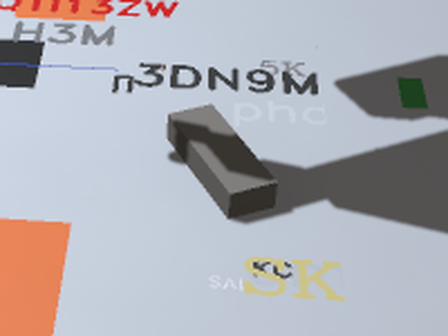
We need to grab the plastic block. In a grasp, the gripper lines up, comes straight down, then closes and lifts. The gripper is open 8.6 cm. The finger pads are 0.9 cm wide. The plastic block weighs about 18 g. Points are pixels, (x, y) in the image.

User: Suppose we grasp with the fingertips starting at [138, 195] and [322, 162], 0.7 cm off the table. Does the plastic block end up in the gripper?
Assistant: Yes.
